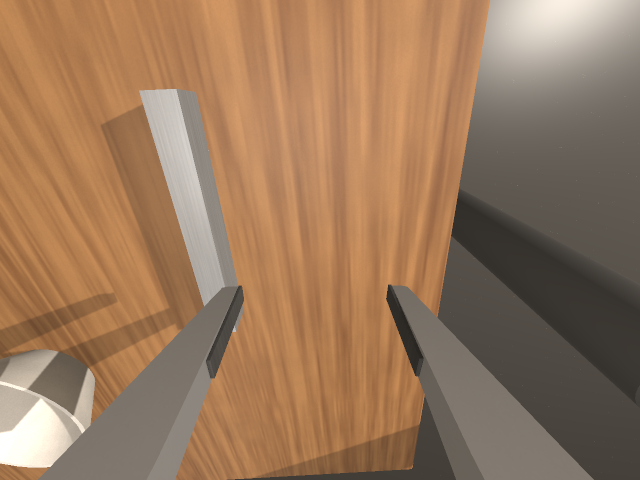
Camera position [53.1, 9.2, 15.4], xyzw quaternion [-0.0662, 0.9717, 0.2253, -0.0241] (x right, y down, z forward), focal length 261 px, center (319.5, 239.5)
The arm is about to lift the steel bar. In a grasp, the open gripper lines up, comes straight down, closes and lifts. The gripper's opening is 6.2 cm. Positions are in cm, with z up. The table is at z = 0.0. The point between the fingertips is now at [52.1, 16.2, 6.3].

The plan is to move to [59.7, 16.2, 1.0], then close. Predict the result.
It's held firmly, and lifts cleanly.

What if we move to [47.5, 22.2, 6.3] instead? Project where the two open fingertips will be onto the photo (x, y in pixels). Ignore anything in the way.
[328, 390] and [441, 389]

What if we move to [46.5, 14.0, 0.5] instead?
[361, 213] and [462, 213]
